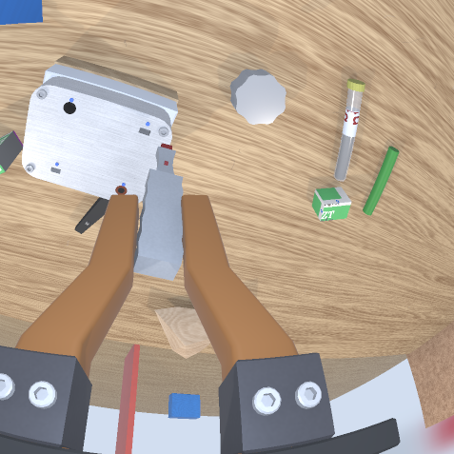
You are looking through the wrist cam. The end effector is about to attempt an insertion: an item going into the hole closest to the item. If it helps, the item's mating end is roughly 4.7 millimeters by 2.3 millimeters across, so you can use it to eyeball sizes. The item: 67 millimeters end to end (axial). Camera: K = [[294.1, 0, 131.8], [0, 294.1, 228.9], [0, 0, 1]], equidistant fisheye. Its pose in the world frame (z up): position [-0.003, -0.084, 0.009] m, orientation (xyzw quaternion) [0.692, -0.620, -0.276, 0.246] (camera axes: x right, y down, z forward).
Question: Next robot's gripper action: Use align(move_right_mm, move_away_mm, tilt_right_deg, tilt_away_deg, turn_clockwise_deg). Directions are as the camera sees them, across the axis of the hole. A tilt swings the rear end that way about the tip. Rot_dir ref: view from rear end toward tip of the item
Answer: align(-9.9, -0.4, 3, 0, 7)

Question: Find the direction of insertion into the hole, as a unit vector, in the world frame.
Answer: [0.00, 0.00, -1.00]

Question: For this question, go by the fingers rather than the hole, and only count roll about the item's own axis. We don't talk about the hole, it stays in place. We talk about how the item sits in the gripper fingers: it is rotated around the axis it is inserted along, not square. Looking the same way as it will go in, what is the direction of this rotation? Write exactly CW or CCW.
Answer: CW

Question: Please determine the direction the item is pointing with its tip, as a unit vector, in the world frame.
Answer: [0.01, -0.05, -1.00]

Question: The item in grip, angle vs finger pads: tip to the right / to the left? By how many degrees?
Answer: Right, 3°

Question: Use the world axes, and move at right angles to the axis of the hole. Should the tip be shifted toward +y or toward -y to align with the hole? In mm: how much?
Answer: +y, 10 mm

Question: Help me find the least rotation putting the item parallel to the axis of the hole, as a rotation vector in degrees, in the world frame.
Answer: [3, 1, 0]
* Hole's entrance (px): [144, 131]
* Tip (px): [166, 146]
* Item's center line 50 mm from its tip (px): [160, 224]
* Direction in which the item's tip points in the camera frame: [0.13, -0.69, 0.72]
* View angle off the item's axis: 27°
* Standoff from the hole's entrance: 14 mm
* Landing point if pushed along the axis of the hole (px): [165, 132]
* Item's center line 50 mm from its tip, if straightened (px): [168, 223]
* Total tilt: 3°
